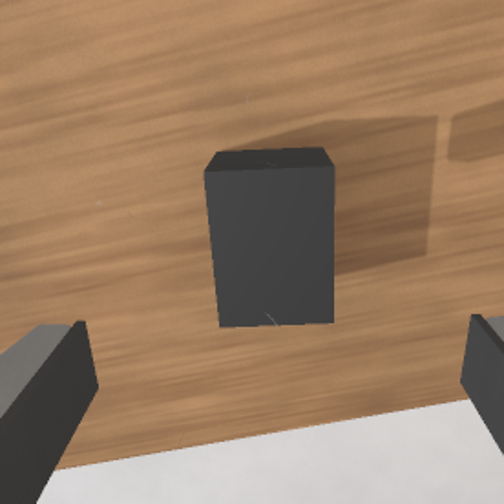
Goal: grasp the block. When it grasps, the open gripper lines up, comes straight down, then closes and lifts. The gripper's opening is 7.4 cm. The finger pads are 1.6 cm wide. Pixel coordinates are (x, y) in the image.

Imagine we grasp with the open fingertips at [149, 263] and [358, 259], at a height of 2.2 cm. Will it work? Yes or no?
Yes
